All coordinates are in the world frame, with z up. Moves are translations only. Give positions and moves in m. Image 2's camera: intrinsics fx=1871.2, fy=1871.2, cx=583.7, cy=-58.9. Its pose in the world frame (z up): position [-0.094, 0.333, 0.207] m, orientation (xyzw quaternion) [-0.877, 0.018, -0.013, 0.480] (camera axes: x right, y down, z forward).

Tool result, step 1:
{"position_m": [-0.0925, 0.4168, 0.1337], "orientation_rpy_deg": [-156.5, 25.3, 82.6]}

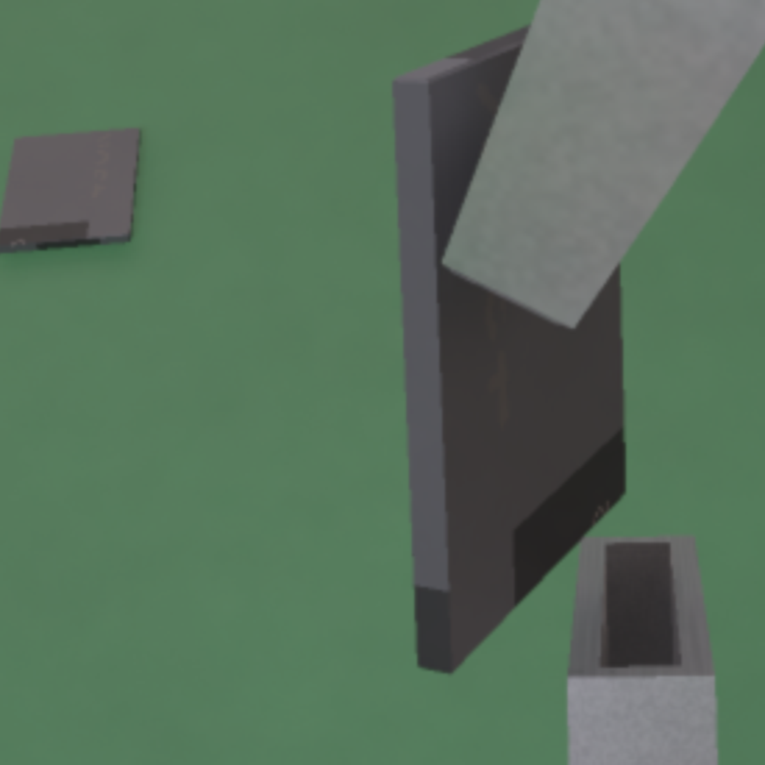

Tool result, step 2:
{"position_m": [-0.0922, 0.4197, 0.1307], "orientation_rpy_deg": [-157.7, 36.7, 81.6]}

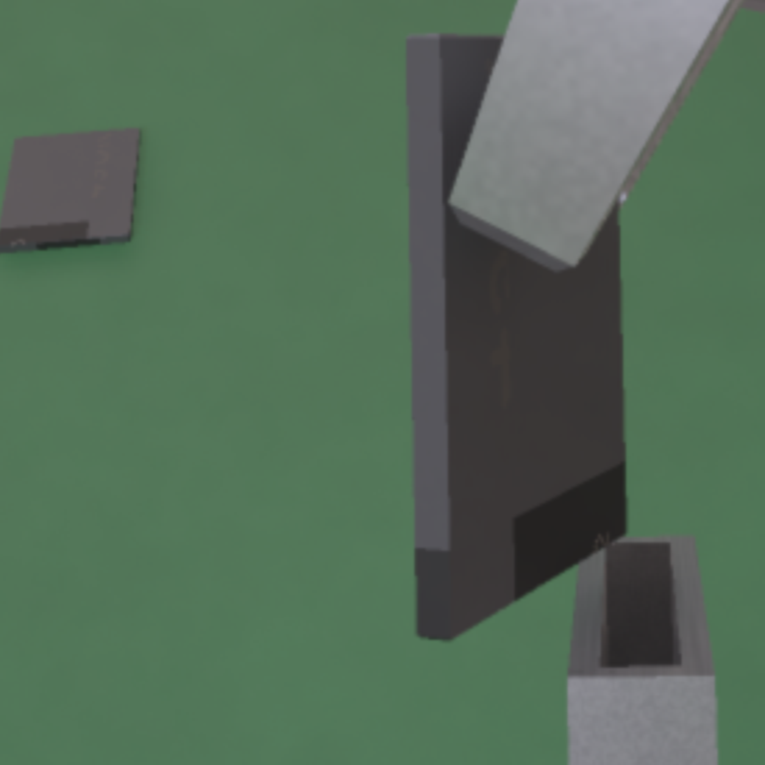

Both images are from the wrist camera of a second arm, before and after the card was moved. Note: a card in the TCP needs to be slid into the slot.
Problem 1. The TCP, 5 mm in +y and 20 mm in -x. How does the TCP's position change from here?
[-0.0200, 0.0050, 0.0000]

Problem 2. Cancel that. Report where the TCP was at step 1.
[-0.0925, 0.4168, 0.1337]

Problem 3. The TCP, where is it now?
[-0.0922, 0.4197, 0.1307]

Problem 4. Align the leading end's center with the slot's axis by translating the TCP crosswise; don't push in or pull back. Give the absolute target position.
[-0.0858, 0.4220, 0.1290]
